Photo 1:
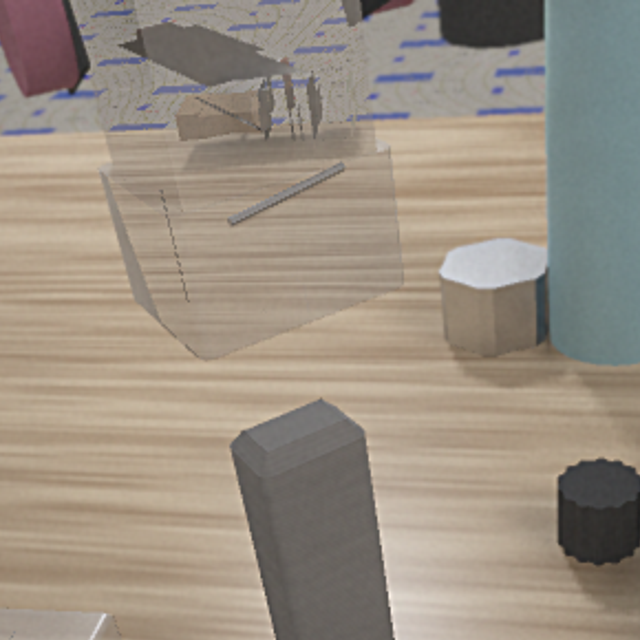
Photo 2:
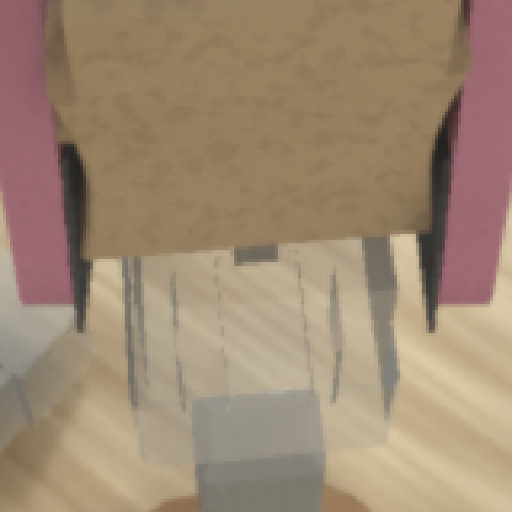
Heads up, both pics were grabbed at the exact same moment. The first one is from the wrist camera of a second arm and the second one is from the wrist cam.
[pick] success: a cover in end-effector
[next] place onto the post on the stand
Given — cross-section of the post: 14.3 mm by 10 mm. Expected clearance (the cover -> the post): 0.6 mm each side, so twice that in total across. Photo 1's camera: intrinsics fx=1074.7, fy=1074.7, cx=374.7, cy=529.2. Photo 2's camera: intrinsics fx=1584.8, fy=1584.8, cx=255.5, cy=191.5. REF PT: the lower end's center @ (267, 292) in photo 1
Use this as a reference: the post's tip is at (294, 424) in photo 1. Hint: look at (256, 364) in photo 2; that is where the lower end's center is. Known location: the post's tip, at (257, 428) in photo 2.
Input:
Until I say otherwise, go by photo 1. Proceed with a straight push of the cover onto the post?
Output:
Yes. It's lined up and straight, so guide it straight on.
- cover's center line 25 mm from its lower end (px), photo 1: (220, 47)
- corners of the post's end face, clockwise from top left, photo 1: (241, 430), (320, 397), (347, 419), (266, 454)
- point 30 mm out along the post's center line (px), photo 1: (246, 173)
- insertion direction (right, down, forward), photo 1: [0.11, 0.78, 0.62]
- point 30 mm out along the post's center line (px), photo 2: (257, 309)
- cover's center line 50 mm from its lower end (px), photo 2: (256, 85)
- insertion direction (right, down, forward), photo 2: [0.00, 0.49, 0.87]
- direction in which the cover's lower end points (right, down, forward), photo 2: [0.00, 0.50, 0.87]
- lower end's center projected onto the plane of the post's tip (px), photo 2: (256, 426)
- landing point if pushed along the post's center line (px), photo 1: (292, 424)
